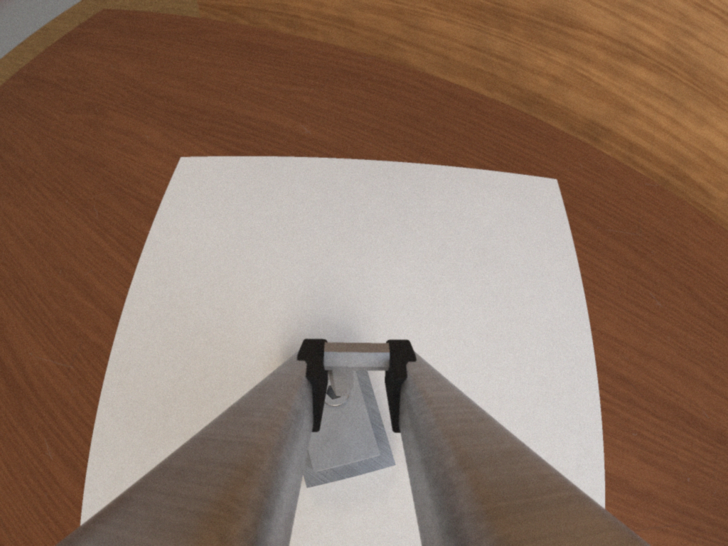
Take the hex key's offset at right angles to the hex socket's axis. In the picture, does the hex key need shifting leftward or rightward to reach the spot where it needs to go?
It needs shifting leftward.
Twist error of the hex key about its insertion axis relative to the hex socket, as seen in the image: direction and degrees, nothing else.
clockwise 16°
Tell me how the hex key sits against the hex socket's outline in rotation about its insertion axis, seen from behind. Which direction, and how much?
Clockwise, 16 degrees
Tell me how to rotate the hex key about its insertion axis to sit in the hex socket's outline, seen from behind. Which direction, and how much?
Counterclockwise, 16 degrees
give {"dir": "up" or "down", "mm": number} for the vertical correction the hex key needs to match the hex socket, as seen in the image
{"dir": "up", "mm": 8}
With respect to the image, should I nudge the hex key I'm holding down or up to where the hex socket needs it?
up
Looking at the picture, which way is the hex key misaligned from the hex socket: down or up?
Down
